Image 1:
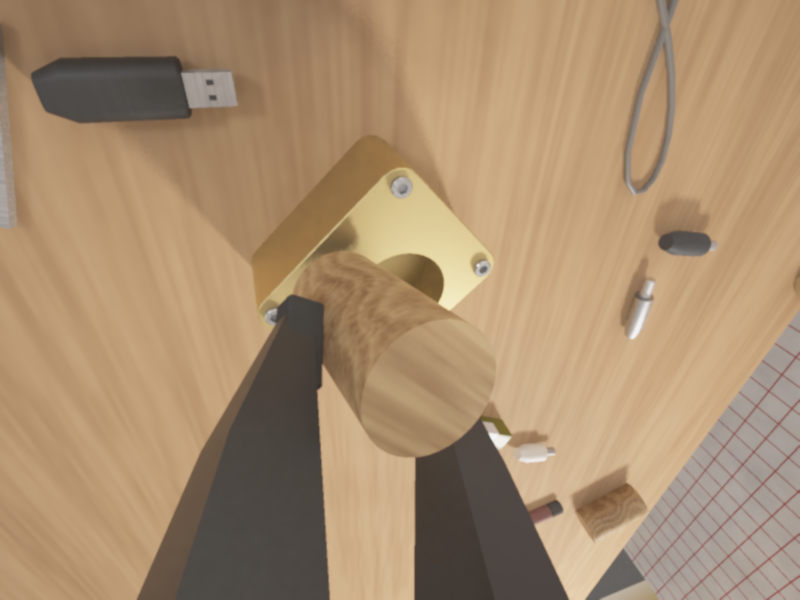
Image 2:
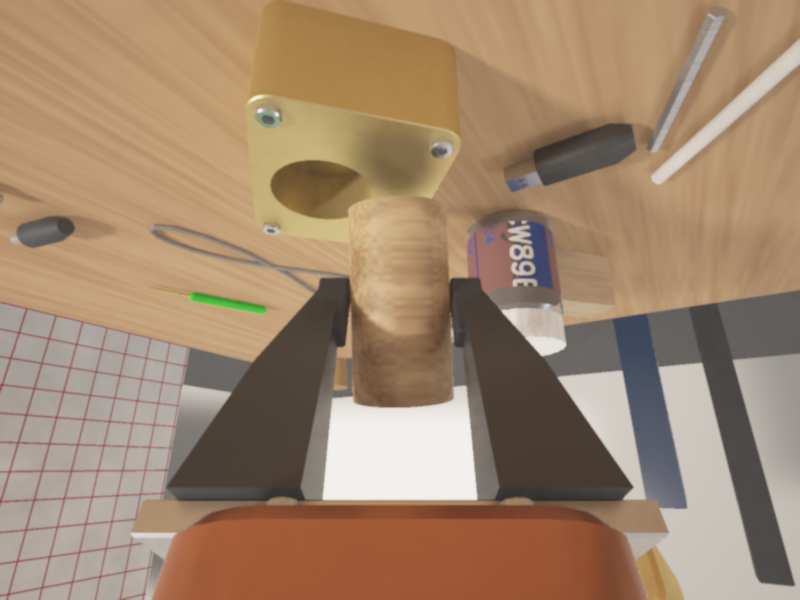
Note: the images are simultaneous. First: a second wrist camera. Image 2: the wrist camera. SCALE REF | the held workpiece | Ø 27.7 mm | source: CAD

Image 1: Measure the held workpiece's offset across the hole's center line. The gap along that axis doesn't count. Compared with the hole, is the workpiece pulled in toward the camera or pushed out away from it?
Pulled in
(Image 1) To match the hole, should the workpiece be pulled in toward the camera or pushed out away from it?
Pushed out
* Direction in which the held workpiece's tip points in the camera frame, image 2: [-0.03, -1.00, 0.07]
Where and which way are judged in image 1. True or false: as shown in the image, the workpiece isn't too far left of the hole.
False
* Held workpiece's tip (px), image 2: (397, 210)
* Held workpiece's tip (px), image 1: (340, 299)
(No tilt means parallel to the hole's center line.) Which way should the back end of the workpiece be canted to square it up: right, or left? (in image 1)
It should be canted left.
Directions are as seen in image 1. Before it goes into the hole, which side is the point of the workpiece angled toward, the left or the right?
It's angled toward the left.
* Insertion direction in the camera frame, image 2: [0.00, -0.93, 0.36]
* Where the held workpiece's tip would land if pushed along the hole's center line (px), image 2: (397, 184)
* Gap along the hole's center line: 8.7 mm
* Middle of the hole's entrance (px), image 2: (322, 192)
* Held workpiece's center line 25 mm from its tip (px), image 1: (374, 332)
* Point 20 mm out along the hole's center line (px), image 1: (423, 333)
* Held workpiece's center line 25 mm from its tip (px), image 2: (400, 298)
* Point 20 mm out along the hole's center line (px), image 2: (317, 252)
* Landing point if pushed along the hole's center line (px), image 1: (334, 282)
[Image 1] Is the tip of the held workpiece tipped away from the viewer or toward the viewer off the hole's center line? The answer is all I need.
Away
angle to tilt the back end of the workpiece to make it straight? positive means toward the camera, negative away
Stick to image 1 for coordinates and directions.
-12°
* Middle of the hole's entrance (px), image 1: (401, 294)
